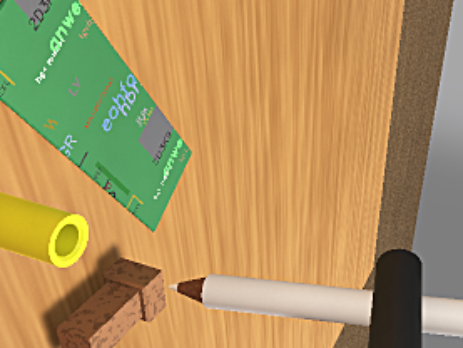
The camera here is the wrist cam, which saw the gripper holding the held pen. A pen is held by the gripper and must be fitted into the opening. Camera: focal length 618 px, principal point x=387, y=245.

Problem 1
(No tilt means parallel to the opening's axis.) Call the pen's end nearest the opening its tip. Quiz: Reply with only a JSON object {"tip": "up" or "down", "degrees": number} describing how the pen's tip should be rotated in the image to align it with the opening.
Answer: {"tip": "up", "degrees": 10}
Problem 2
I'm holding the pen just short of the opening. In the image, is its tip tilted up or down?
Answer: Down
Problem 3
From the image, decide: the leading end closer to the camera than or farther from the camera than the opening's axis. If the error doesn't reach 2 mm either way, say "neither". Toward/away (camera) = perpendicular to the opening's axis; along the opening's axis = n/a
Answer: closer
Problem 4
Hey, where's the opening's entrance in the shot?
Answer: x=69, y=241
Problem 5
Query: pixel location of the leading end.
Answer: x=169, y=286
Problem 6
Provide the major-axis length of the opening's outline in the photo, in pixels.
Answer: 35
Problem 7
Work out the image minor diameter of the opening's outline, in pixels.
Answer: 22
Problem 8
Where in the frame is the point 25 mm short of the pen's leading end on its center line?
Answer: x=261, y=296
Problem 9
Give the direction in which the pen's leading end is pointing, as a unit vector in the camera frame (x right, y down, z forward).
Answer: [-0.99, -0.09, 0.14]
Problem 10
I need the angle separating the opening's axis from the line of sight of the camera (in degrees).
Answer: 54
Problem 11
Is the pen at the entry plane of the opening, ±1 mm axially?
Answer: no
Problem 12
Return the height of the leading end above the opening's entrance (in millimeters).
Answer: 34.1
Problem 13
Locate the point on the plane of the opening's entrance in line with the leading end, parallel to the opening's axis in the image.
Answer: x=56, y=251
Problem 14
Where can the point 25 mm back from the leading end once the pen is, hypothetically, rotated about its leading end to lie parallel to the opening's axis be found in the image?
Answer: x=257, y=314
